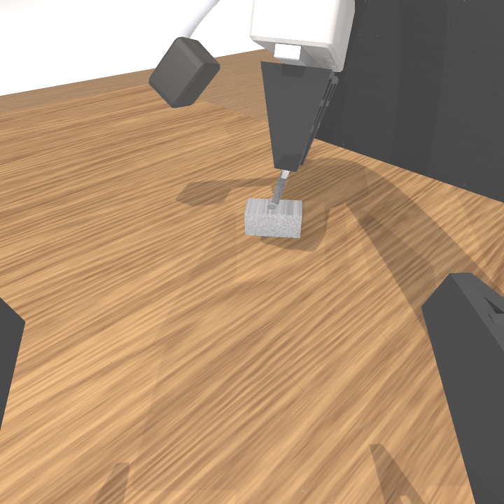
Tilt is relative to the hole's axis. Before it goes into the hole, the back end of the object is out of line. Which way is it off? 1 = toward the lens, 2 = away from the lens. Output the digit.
2

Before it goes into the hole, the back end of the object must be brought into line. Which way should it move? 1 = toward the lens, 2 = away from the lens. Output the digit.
1

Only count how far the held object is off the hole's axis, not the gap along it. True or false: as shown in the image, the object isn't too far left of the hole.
True

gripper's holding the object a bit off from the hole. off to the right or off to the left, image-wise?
to the right

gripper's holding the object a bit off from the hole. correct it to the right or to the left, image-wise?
to the left

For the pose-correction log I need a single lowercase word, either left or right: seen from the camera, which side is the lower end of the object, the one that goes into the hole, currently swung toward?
left

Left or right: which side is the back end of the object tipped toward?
Right

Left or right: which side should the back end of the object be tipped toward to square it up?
Left
